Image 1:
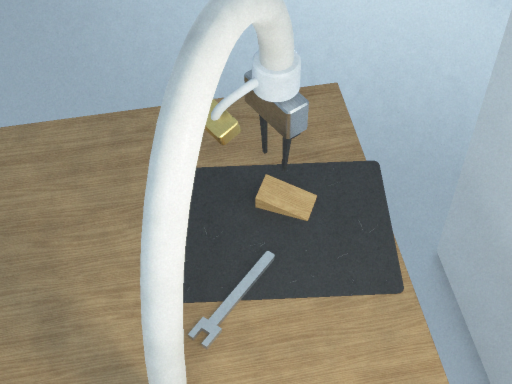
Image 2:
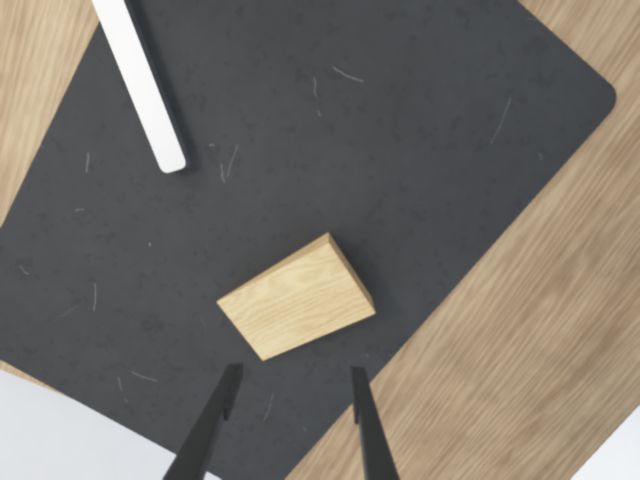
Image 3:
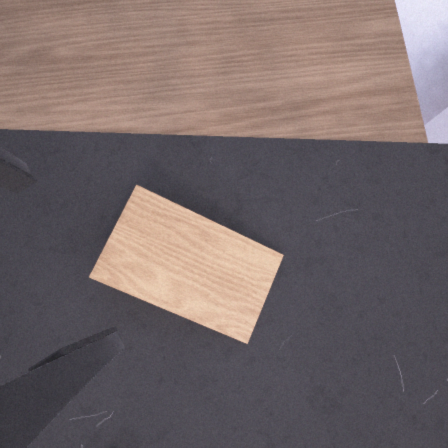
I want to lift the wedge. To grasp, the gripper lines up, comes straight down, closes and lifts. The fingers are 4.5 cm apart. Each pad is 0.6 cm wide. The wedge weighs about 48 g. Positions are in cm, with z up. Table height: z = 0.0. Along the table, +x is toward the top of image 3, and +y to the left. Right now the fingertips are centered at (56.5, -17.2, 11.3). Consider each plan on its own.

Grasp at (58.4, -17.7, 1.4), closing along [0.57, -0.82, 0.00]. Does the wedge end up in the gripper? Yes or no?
No

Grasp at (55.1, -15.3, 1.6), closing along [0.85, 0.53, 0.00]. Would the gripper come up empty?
Yes.

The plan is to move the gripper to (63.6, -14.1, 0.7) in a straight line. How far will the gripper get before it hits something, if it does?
About 11.0 cm
